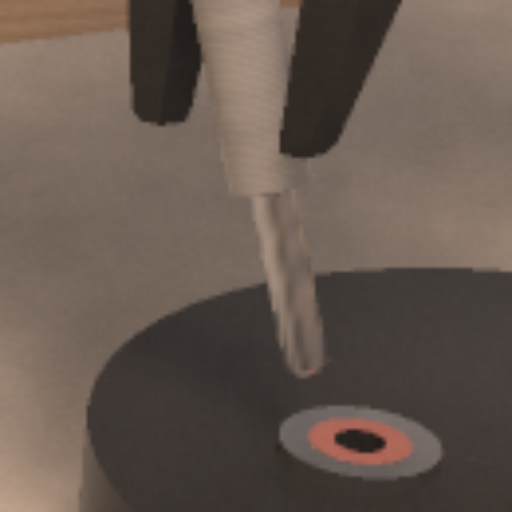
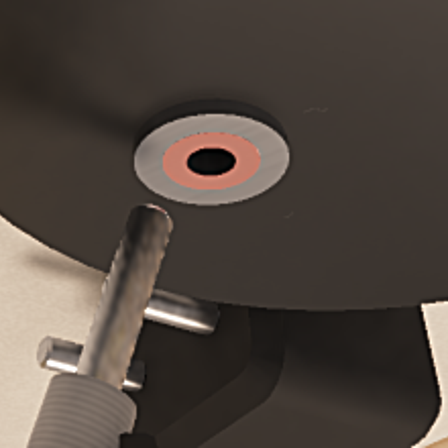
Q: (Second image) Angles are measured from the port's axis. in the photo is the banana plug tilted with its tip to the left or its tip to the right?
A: right

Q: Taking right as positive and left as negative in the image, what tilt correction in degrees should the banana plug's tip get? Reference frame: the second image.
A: -17.6°

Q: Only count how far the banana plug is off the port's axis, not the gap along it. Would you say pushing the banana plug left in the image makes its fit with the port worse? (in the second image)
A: Yes

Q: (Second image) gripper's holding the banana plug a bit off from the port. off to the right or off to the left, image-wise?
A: to the left
